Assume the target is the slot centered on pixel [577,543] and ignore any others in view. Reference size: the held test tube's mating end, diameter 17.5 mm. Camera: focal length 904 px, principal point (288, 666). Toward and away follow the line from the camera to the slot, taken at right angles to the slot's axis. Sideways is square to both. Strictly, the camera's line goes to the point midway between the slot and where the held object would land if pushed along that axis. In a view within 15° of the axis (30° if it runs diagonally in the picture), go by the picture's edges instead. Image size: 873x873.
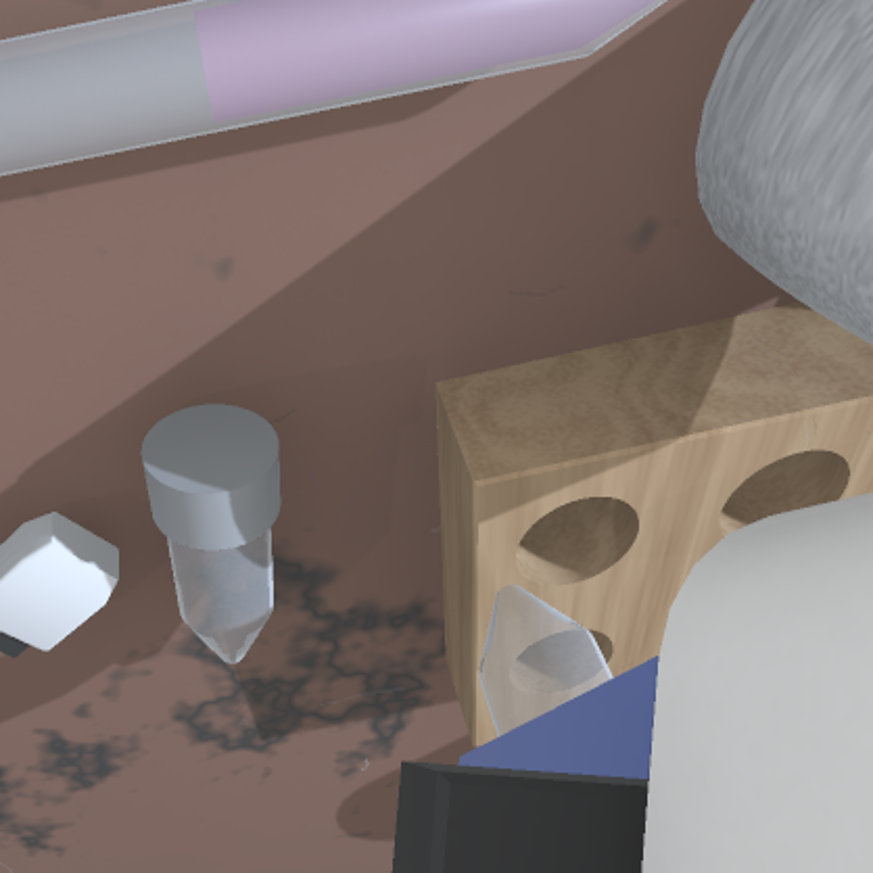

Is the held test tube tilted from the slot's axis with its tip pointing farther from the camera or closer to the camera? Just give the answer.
Farther
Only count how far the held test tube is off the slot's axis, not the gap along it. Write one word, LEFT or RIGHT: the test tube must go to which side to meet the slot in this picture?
RIGHT
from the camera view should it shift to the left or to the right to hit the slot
to the right
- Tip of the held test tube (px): (509, 595)
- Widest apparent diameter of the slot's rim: 131 px
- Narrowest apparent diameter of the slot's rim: 77 px
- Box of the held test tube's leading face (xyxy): [496, 584, 523, 605]
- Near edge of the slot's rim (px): (563, 504)
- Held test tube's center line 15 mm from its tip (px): (536, 660)
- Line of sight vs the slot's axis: 51.1 deg
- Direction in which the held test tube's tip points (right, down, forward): [-0.09, -0.70, 0.71]
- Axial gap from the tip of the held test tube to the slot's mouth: 5.8 mm
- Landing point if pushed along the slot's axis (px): (499, 569)
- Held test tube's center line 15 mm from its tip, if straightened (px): (537, 669)
